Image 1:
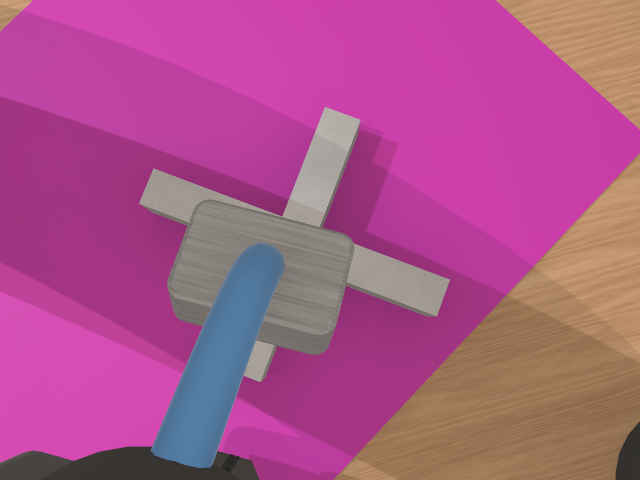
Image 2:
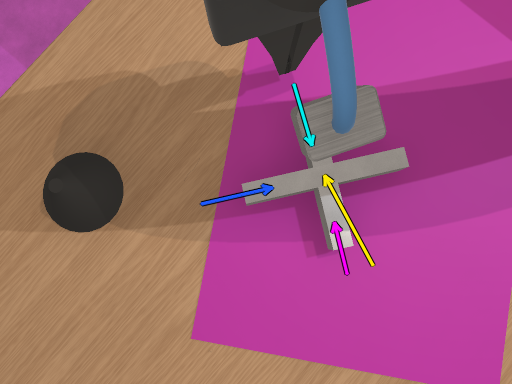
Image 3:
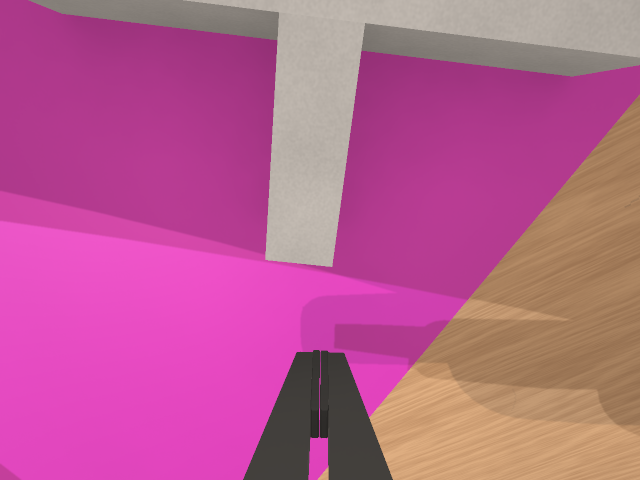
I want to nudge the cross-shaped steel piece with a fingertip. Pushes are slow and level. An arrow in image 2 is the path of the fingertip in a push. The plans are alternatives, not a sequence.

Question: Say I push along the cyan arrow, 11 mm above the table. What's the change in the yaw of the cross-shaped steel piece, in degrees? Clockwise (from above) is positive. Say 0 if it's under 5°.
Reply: 0

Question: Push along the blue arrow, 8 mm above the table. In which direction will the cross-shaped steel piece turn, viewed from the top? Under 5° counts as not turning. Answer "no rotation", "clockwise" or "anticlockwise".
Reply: no rotation
